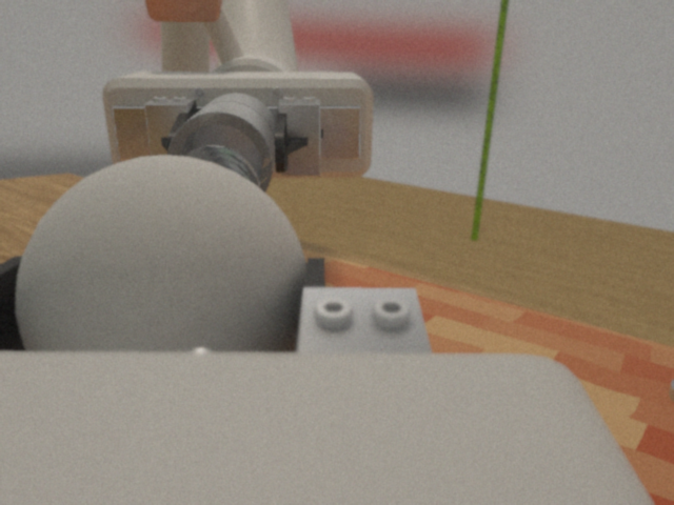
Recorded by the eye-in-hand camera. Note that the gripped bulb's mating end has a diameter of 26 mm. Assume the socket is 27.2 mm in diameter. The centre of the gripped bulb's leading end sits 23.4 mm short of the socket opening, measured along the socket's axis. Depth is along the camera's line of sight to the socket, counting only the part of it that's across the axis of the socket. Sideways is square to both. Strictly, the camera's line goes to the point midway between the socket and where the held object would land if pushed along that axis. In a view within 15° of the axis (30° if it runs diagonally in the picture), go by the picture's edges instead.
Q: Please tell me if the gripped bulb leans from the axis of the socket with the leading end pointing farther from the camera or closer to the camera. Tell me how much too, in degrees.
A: closer, 6.0°
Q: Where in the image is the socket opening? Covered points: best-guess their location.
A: [220, 165]
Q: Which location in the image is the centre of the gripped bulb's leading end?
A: [217, 185]
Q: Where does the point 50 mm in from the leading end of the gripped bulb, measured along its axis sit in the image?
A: [182, 271]
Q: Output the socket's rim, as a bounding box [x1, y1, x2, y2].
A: [179, 124, 261, 203]
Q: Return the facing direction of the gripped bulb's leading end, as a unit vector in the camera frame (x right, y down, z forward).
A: [-0.04, -0.48, 0.88]
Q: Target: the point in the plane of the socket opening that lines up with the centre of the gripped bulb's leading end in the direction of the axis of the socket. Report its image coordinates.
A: [227, 167]
